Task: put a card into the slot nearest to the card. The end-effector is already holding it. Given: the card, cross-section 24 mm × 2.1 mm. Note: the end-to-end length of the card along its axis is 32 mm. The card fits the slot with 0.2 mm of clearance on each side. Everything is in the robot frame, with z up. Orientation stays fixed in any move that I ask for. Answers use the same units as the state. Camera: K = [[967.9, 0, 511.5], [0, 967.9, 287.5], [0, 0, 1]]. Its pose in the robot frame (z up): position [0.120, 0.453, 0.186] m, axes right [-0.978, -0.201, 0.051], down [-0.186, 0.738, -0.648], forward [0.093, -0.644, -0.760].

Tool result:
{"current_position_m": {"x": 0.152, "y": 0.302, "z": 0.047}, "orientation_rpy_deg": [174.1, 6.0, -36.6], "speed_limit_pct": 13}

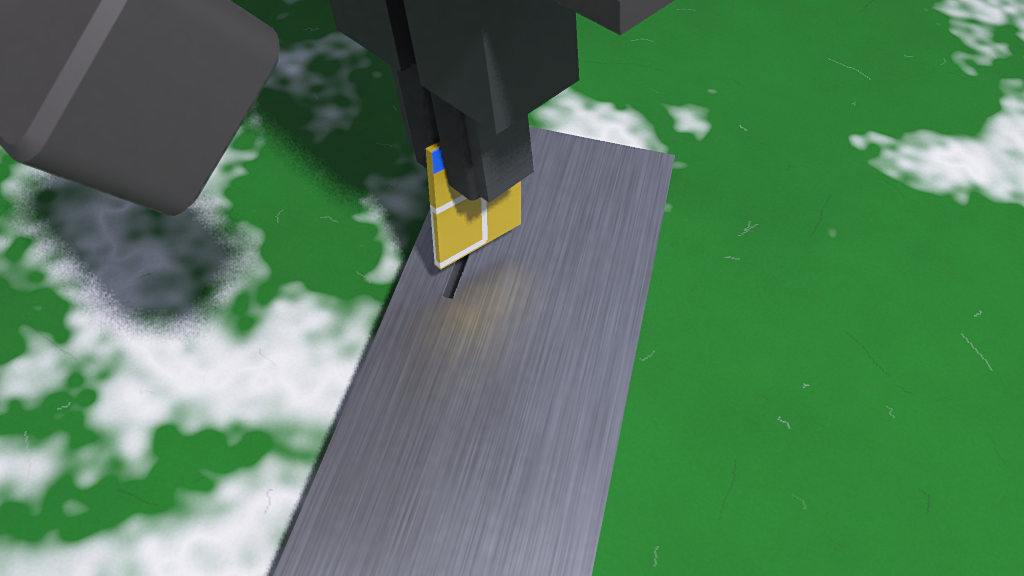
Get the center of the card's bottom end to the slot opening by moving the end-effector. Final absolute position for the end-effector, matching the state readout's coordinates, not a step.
{"x": 0.156, "y": 0.301, "z": 0.040}
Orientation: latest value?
[174.1, 6.0, -36.6]
